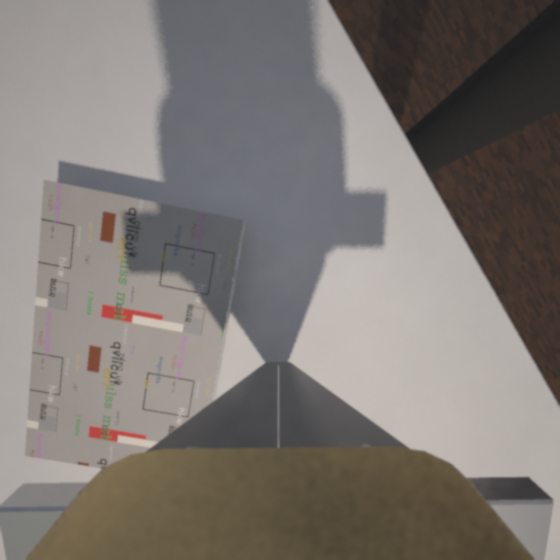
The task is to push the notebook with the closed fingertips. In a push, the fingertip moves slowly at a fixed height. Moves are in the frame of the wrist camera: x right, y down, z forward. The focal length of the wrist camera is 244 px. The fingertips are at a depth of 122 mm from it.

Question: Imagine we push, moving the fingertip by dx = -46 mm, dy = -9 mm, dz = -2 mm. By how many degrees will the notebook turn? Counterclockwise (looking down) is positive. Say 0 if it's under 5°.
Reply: 0

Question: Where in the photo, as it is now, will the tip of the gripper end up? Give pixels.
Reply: (184, 354)

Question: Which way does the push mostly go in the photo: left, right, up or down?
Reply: left
